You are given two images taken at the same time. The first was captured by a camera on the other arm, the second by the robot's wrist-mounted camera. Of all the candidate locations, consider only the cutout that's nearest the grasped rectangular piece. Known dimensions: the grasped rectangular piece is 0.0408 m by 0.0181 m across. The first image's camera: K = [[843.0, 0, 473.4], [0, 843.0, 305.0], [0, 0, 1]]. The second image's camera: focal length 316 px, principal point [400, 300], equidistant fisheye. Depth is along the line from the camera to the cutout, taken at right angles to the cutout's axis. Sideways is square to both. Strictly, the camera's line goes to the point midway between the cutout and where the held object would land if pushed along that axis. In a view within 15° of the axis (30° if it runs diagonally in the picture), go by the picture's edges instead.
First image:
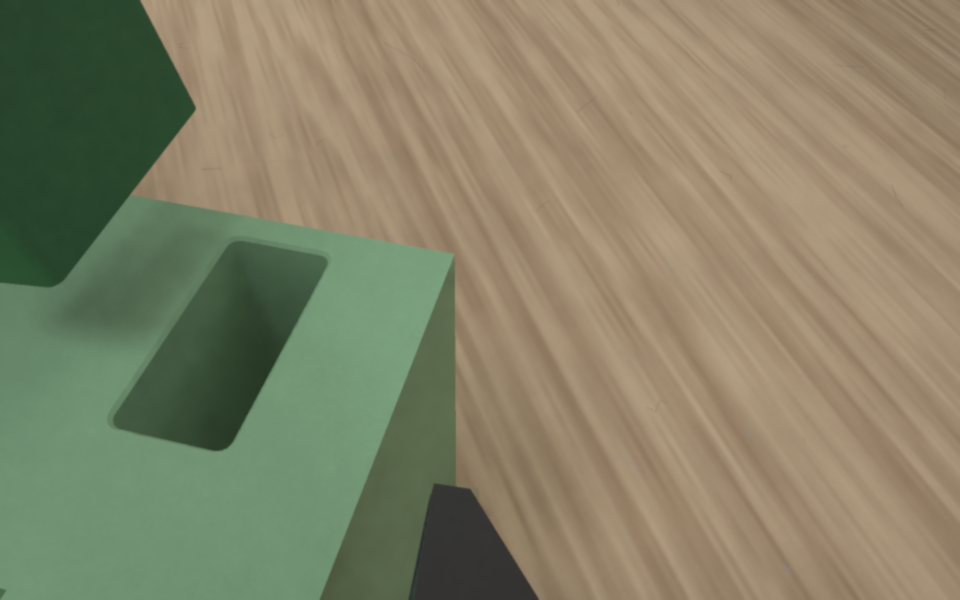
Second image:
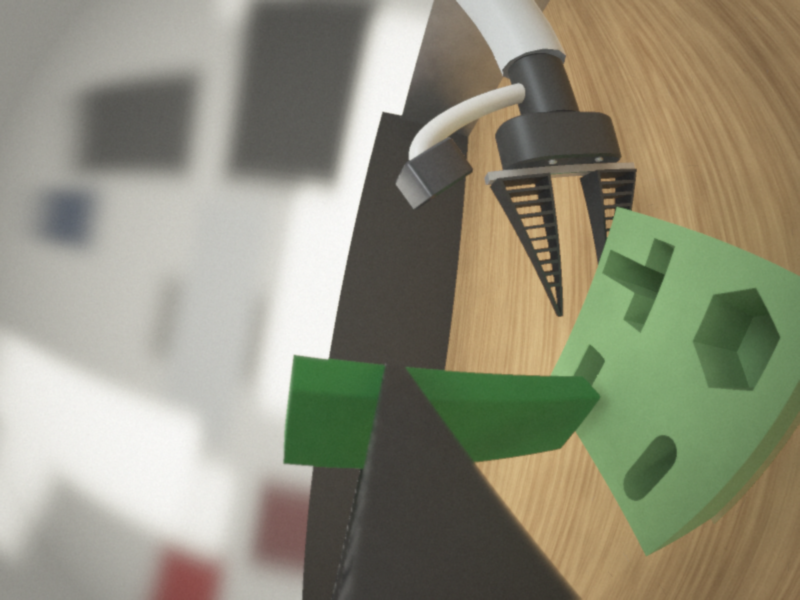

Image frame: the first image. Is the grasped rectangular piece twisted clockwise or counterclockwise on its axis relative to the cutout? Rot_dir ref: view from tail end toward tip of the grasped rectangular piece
Clockwise

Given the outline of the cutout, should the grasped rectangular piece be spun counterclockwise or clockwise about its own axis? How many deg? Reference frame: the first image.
Counterclockwise, 2 deg

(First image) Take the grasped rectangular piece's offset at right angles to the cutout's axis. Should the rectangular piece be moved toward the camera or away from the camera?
toward the camera

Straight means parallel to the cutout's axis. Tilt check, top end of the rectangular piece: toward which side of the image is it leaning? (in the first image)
Left

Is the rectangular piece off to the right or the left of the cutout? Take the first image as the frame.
It's off to the left.

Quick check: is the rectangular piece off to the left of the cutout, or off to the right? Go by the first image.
It's off to the left.
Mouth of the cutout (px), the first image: [228, 331]
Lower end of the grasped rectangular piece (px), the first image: [87, 185]
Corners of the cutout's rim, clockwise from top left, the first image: [231, 236], [331, 254], [225, 451], [105, 423]
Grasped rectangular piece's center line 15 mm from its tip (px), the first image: [31, 103]
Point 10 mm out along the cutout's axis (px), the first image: [215, 287]
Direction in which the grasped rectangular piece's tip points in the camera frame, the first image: [0.19, 0.66, 0.73]
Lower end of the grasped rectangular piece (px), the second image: [570, 414]
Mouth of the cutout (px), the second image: [581, 380]
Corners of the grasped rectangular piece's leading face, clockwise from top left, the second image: [581, 374], [601, 396], [559, 450], [543, 428]
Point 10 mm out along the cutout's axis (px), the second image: [570, 379]
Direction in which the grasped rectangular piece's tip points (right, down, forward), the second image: [0.93, 0.16, 0.33]
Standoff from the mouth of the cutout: 19 mm
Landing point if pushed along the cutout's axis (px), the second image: [594, 414]
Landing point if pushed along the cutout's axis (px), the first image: [123, 272]

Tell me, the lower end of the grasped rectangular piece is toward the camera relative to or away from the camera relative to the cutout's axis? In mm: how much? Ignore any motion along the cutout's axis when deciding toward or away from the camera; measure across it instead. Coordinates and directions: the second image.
Toward, 14 mm

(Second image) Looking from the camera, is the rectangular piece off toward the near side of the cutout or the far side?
Near side
